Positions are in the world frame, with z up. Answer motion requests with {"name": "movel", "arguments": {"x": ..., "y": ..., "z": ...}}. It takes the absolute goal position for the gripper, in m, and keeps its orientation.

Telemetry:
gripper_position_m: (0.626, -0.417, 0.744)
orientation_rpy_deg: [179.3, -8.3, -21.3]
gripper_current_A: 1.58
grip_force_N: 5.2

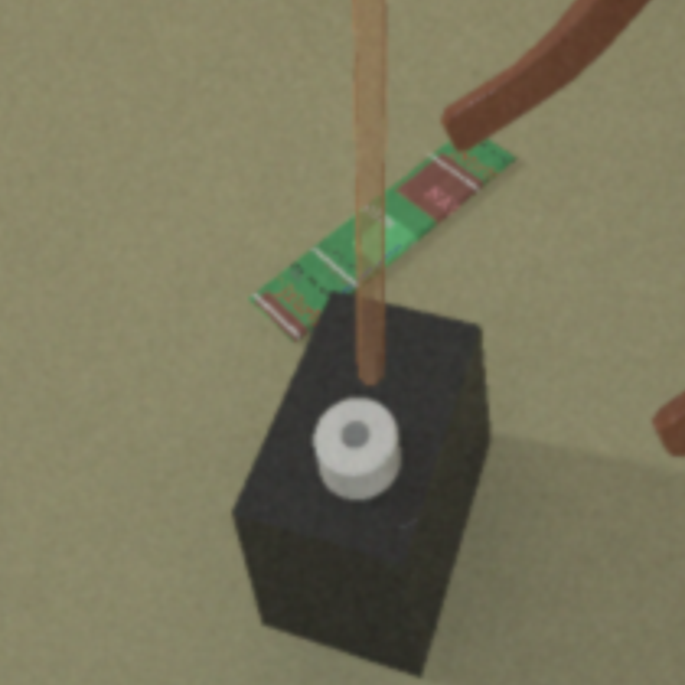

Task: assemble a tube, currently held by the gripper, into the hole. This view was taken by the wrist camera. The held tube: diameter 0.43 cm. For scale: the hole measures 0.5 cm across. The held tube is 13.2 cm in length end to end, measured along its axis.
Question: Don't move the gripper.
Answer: {"name": "movel", "arguments": {"x": 0.626, "y": -0.417, "z": 0.744}}
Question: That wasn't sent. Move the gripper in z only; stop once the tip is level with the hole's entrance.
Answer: {"name": "movel", "arguments": {"x": 0.626, "y": -0.417, "z": 0.740}}
